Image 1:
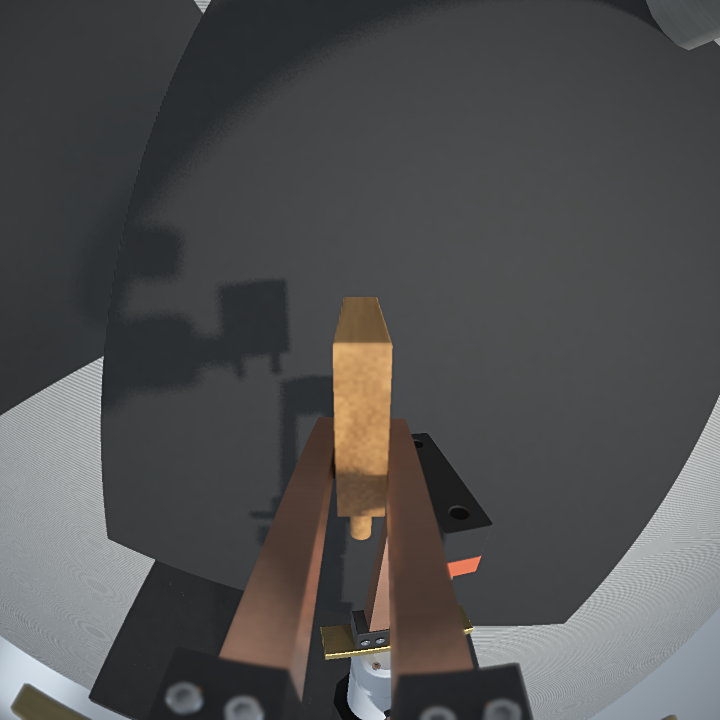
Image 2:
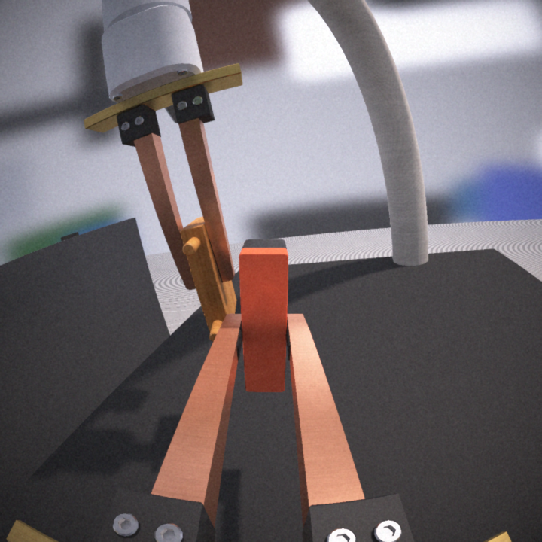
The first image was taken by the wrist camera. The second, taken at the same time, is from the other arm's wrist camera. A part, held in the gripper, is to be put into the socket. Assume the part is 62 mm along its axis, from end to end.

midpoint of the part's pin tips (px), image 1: (360, 487)
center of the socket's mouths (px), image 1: (434, 474)
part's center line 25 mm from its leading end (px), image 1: (360, 426)
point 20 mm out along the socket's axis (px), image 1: (443, 429)
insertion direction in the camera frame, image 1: [-0.06, 0.95, 0.30]
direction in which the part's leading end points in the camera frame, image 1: [0.00, 0.95, 0.32]
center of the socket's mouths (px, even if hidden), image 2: (265, 307)
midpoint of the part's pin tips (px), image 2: (201, 296)
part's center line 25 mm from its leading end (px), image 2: (209, 278)
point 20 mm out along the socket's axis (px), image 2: (266, 290)
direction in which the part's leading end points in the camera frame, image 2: [0.06, 0.32, -0.95]
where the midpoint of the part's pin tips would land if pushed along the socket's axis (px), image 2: (201, 297)
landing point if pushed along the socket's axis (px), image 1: (360, 488)

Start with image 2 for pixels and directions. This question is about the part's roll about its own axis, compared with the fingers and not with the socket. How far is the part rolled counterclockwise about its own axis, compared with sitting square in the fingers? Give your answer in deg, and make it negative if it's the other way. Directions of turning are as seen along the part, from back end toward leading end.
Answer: 2

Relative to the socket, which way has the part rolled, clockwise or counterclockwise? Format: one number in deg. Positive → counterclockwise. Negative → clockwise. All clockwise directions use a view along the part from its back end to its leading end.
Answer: -11

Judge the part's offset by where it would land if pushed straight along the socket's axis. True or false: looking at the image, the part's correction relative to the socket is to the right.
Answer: True

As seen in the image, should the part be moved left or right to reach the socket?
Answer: Right

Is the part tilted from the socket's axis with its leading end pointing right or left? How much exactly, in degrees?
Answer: 3 degrees right

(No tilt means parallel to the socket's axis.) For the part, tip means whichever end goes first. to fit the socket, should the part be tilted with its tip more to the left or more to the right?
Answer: left

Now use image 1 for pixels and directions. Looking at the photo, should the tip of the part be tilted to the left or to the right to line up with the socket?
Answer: To the left.
